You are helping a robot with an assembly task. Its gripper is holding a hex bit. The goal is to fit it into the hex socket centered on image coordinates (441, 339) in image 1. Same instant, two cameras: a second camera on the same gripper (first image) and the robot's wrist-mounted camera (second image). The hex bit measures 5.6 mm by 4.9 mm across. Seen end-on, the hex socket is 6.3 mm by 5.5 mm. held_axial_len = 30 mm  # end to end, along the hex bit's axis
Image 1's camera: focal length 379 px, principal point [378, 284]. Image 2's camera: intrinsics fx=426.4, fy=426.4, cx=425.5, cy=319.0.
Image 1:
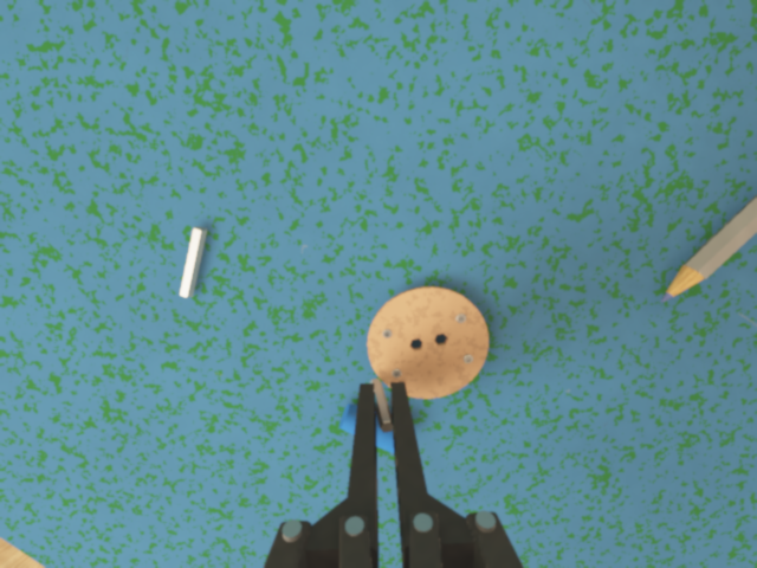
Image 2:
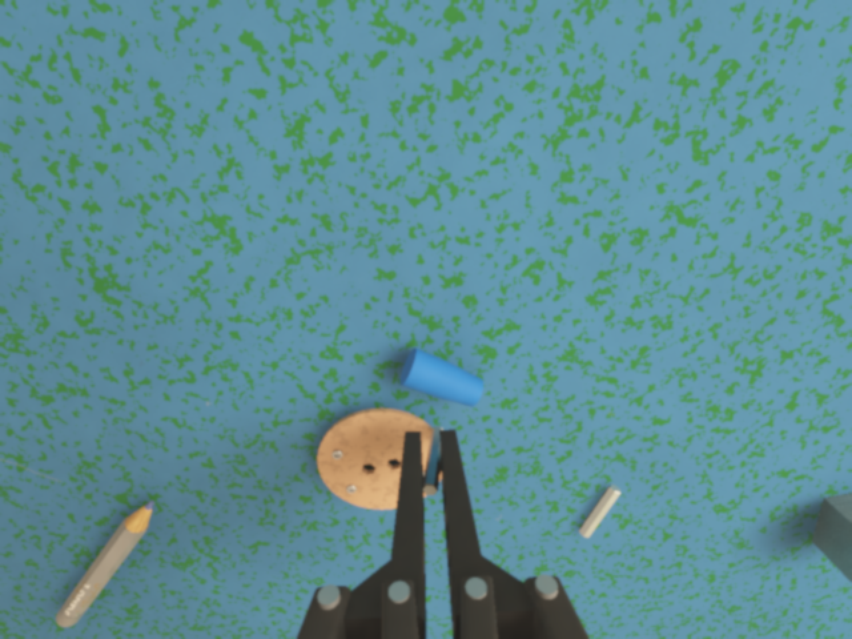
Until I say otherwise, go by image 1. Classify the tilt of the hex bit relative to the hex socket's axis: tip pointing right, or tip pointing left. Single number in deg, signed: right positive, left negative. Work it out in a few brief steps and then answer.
Tip at [375, 383]
30 mm back along its center line: [387, 426]
If it were straight, that would be at [374, 426]
The difference has a component of 12.1 px right
At about 2.7 px/mm, that's 12.1 / 2.7 = 4.5 mm
Its tail end leans asin(4.5 / 30) = 9° that way, so its tip points left
Answer: -9
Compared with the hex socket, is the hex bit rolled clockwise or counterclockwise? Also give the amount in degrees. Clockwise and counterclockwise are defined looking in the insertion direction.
Clockwise, 10°
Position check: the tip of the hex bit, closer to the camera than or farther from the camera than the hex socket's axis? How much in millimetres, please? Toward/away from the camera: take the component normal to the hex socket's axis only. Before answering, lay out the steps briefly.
Image 1: tip at [375, 383], hex socket at [441, 339]
Image 2: tip at [438, 431], hex socket at [368, 469]
Let g be the gap along the axis, d the offset away from image 1's camera, and s the offset to the right in image 1
s ≈ -31.6 mm
In image 1 it looks 8.2 mm out along the axis: 0.44 g + 0.88 d + 0.19 s = 8.2
In image 2 it looks -16.2 mm out along the axis: 0.7 g - 0.68 d + 0.22 s = -16.2
Solving: g = 1.7 mm, d = 15.3 mm
Answer: Farther, 15.3 mm
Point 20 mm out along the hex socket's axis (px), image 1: [449, 361]
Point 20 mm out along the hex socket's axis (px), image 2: [363, 508]
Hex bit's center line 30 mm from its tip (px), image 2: [430, 489]
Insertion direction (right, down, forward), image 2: [-0.03, -0.42, 0.91]
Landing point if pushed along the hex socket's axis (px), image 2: [438, 428]
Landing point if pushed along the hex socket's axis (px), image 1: [375, 381]
